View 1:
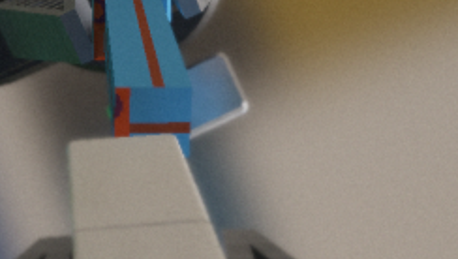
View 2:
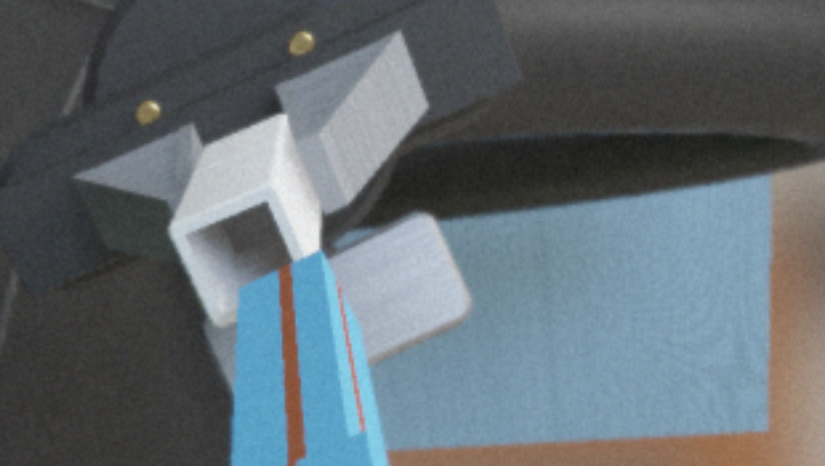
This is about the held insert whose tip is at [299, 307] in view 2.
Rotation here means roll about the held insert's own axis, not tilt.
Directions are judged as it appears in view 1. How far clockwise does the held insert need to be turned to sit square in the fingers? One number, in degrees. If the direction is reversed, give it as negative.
-24.2
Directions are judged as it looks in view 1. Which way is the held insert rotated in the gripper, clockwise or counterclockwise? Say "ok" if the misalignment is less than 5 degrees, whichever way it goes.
Clockwise
